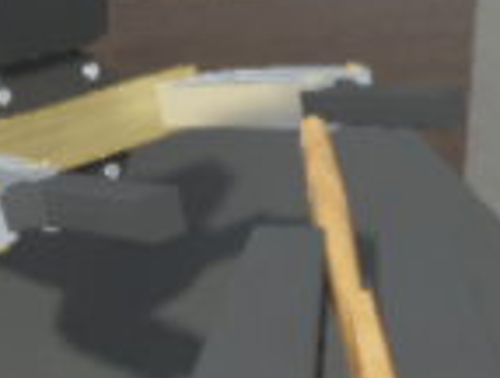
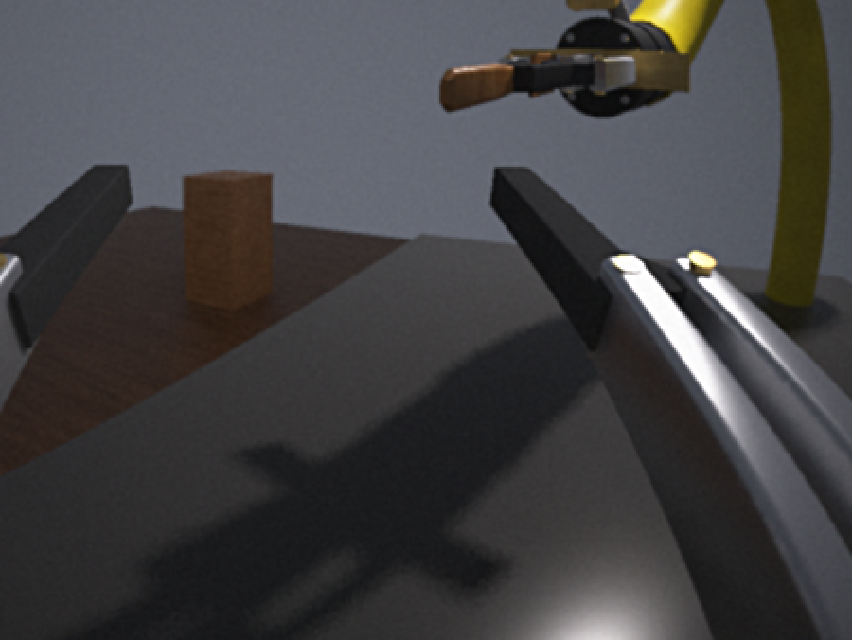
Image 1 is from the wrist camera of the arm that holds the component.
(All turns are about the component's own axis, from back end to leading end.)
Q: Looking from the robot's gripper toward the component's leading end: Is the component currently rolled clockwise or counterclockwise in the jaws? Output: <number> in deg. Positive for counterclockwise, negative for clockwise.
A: 5
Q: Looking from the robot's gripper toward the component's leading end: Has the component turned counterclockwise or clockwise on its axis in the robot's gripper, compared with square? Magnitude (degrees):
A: 5 degrees counterclockwise
